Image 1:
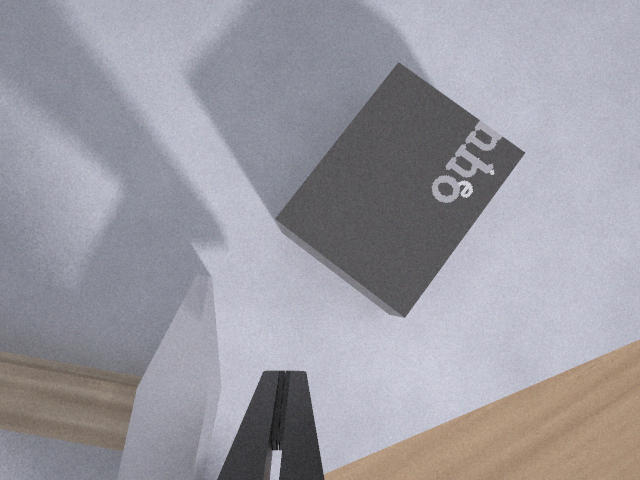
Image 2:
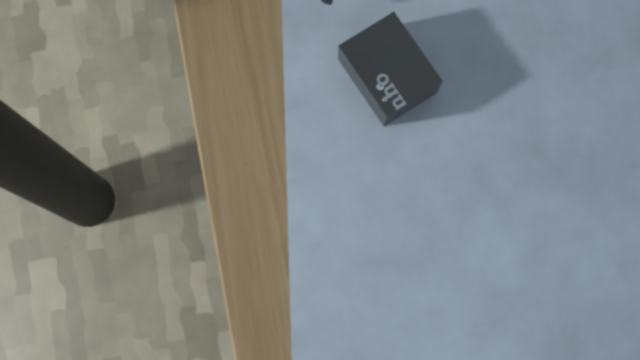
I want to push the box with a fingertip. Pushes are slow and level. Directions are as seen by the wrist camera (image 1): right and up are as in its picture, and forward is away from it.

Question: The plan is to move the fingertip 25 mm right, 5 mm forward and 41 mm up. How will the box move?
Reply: It slides along with almost no turn.
